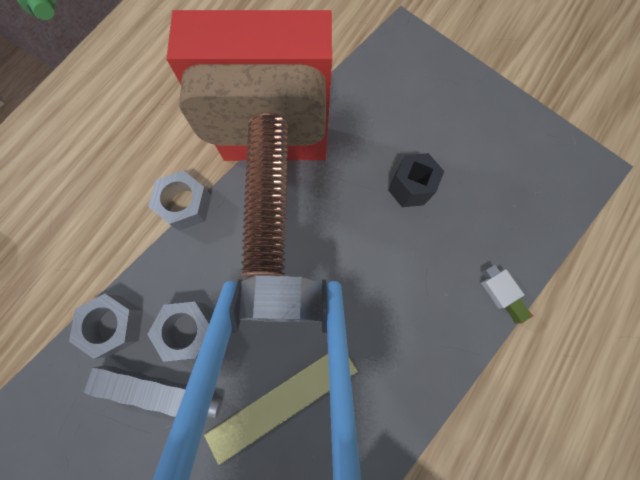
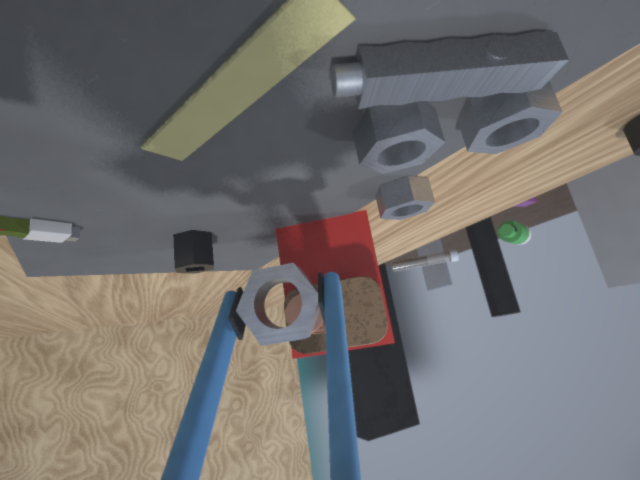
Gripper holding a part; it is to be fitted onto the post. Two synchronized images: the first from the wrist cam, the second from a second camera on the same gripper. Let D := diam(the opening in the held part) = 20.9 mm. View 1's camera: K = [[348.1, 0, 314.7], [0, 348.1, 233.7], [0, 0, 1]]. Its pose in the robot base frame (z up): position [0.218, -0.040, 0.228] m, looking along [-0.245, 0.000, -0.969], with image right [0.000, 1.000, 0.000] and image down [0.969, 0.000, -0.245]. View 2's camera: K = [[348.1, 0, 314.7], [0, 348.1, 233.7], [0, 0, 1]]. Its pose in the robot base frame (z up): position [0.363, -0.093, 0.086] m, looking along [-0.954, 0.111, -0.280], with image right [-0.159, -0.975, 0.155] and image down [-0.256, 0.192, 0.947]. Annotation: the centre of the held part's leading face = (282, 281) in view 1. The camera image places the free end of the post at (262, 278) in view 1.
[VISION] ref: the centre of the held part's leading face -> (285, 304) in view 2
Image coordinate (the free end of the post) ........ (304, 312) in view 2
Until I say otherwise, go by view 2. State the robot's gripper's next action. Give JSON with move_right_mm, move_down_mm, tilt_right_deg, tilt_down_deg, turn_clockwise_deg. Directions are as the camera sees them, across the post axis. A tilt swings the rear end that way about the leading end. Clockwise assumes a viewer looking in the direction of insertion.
{"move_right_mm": 8.8, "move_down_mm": 3.8, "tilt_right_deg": -2, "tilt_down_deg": -2, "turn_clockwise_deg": 0}
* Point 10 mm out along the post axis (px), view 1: (262, 301)
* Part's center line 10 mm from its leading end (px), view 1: (281, 304)
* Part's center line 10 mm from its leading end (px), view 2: (281, 303)
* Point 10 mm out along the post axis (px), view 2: (300, 311)
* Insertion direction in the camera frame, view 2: [0.16, 0.26, 0.95]
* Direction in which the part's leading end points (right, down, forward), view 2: [0.13, 0.22, 0.97]
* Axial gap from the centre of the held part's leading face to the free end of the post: 1.0 mm
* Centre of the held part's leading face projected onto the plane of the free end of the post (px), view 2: (286, 304)
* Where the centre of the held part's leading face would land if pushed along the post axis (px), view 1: (282, 279)
